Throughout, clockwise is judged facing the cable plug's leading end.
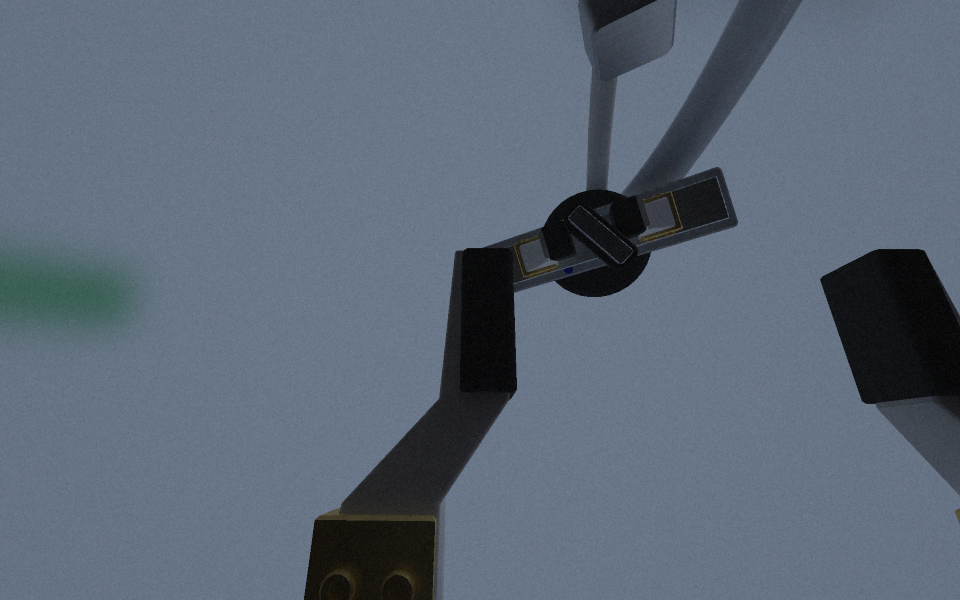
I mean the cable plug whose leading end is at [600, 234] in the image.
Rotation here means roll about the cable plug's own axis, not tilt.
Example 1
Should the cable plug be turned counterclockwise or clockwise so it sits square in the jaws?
clockwise
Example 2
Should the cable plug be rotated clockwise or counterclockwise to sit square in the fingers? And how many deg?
clockwise, 31°
